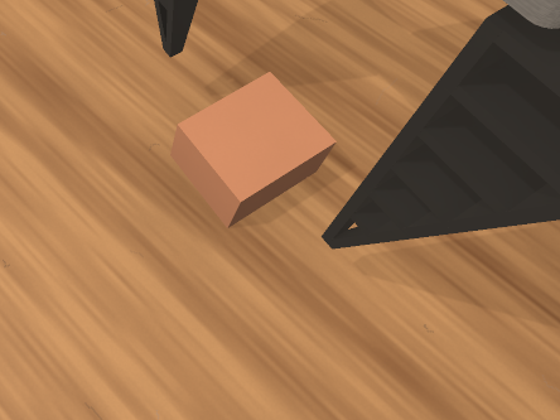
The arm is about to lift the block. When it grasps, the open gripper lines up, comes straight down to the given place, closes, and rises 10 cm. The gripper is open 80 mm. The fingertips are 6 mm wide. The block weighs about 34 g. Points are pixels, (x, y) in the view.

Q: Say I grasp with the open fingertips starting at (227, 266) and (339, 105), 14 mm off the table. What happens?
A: It slips out as the fingers close.
